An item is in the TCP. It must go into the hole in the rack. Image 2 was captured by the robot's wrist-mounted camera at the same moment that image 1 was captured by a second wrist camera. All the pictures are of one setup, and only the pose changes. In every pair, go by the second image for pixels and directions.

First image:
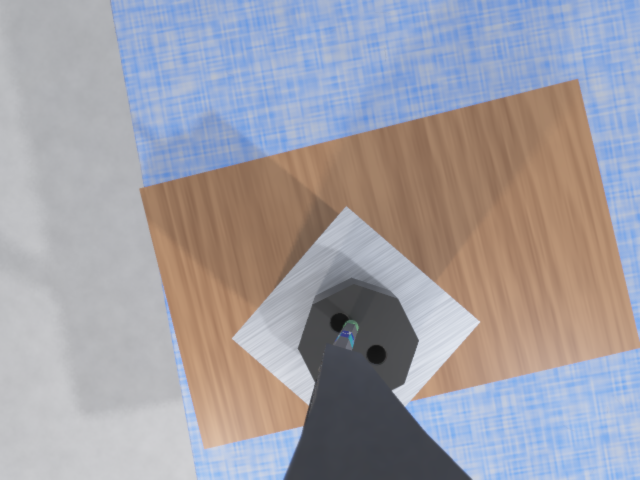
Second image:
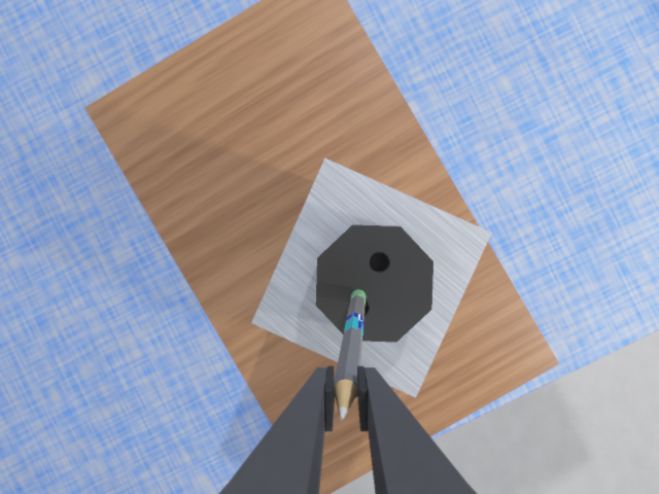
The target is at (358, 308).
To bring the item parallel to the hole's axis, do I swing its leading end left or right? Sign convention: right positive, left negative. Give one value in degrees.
-4

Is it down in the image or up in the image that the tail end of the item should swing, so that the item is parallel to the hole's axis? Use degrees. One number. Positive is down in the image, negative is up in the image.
-7

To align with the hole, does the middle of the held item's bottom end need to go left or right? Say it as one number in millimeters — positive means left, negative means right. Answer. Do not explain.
-0.1
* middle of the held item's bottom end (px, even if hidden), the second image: (358, 296)

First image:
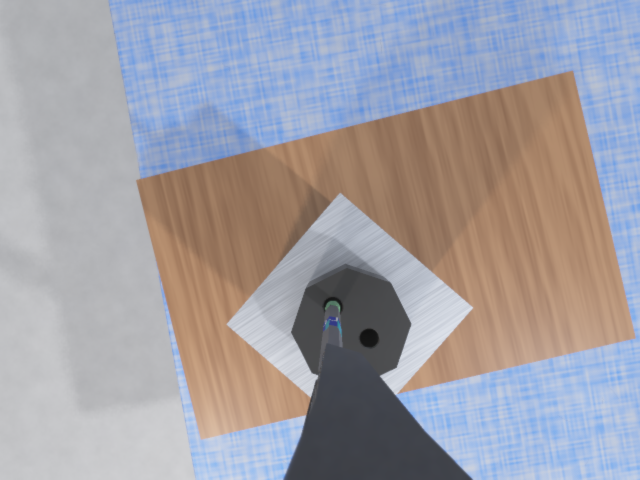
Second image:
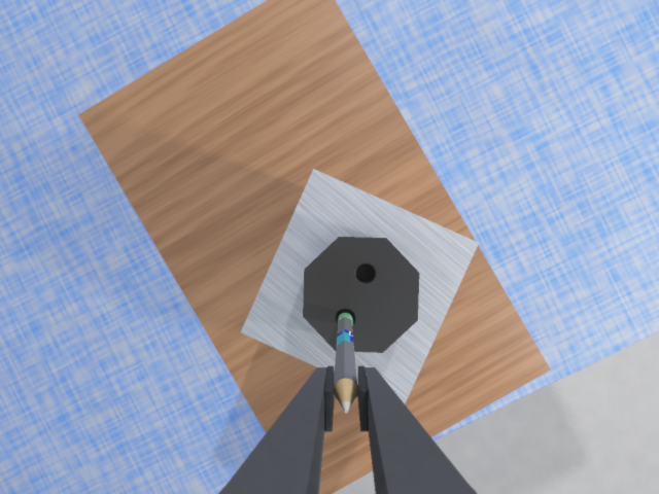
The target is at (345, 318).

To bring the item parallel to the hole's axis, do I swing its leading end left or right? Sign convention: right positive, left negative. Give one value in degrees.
0

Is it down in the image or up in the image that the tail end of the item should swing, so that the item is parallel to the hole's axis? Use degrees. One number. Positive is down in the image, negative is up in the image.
0

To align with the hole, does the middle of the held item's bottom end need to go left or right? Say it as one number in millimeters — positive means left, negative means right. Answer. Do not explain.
0.0
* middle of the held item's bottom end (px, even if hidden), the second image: (345, 319)

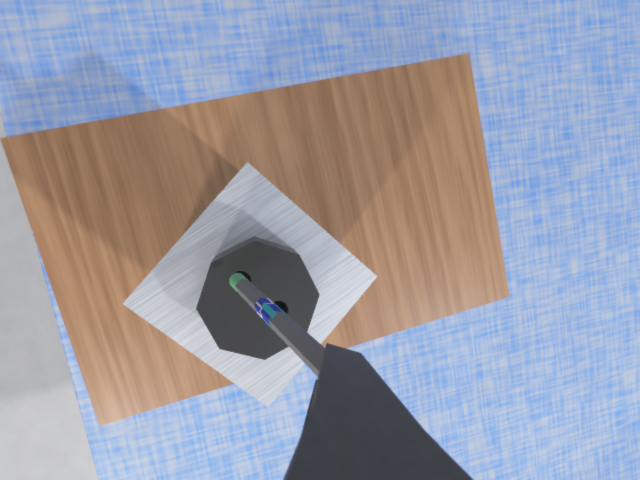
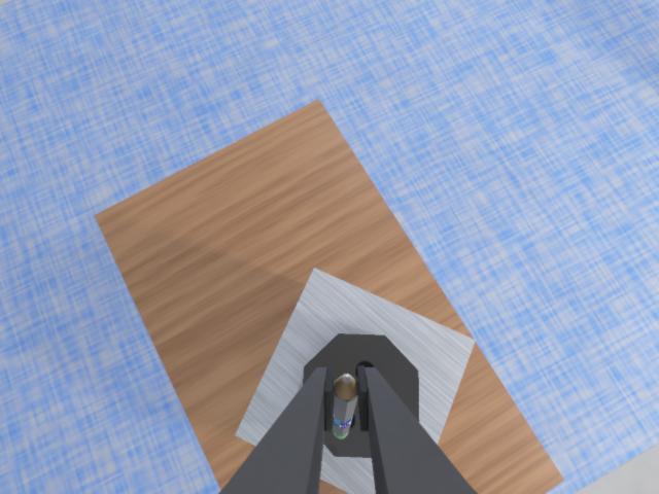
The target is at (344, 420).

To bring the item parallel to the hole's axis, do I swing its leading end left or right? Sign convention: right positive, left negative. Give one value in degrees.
1

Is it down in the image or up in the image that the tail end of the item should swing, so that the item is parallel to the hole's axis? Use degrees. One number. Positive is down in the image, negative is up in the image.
19

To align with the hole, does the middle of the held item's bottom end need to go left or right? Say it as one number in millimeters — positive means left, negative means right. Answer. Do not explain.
-2.0
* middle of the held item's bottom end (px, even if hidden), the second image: (340, 430)

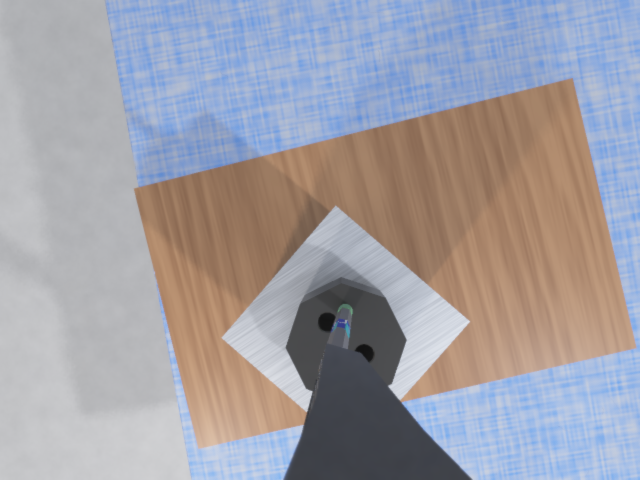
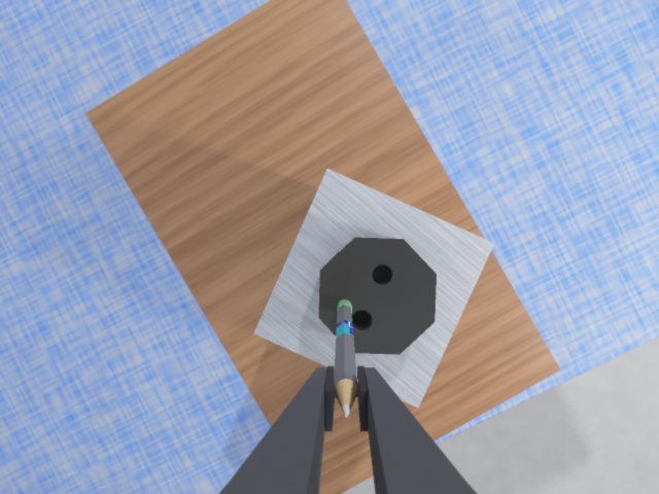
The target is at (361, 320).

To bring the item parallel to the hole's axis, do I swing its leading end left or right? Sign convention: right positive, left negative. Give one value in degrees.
0

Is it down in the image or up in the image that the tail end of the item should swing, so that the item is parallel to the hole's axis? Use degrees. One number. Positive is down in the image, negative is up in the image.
-4

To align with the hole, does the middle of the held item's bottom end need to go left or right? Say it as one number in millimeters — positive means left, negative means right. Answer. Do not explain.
-8.7
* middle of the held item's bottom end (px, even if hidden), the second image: (344, 306)

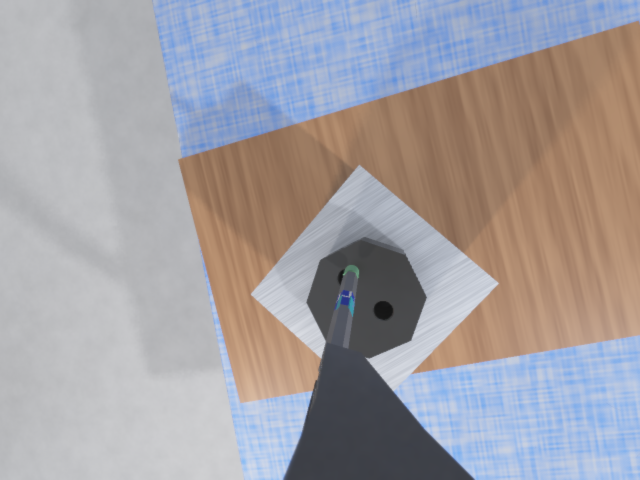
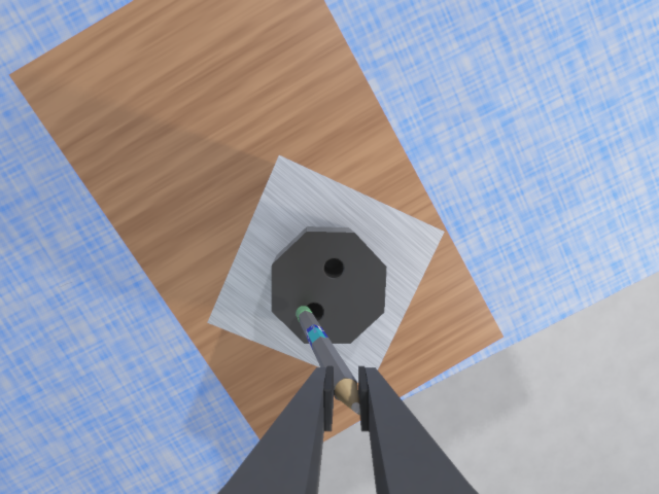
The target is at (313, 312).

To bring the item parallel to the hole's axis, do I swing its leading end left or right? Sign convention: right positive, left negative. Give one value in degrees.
8

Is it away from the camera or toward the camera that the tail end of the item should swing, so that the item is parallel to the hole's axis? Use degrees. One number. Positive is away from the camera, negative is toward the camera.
5

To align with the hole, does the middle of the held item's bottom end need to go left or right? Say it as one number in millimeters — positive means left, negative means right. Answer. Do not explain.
-5.5
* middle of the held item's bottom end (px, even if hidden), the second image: (303, 312)

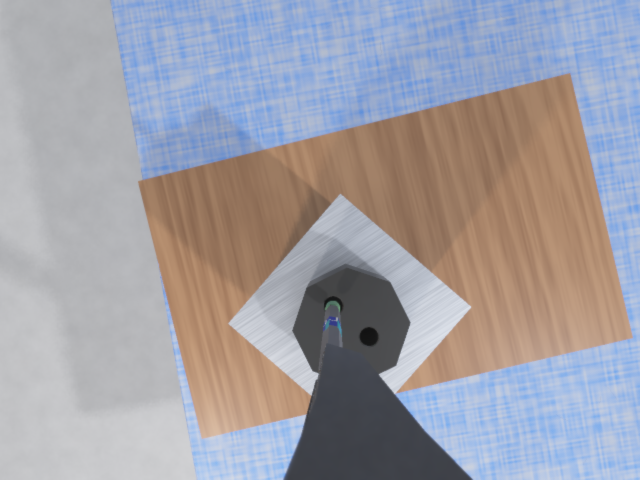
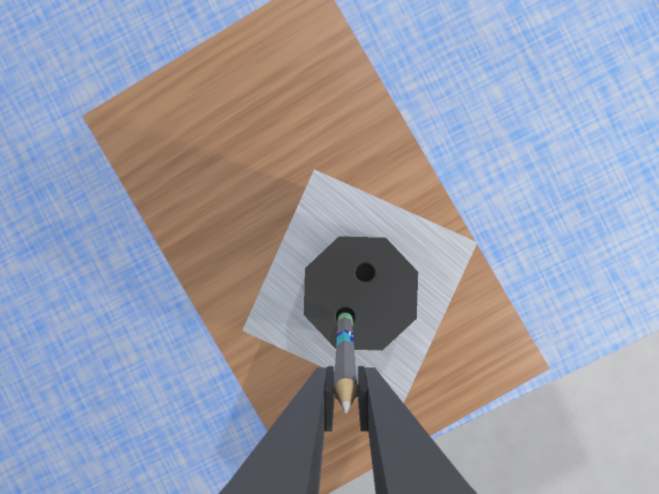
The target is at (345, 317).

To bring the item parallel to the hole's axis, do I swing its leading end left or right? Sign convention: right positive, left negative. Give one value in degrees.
0

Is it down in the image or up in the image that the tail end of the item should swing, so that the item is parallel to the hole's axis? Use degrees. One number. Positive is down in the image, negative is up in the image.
0

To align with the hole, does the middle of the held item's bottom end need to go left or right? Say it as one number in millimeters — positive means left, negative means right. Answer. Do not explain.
0.0
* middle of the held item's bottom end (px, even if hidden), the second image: (345, 319)
